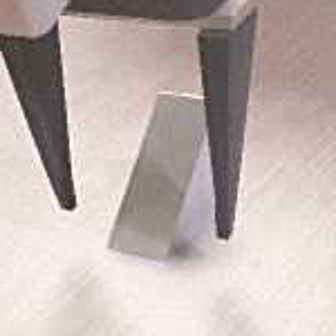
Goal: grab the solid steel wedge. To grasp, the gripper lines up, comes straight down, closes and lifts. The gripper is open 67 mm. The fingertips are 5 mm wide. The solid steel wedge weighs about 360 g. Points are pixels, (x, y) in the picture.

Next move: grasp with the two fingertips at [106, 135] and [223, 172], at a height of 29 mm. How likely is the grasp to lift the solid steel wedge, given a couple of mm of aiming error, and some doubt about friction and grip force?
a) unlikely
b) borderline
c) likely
b
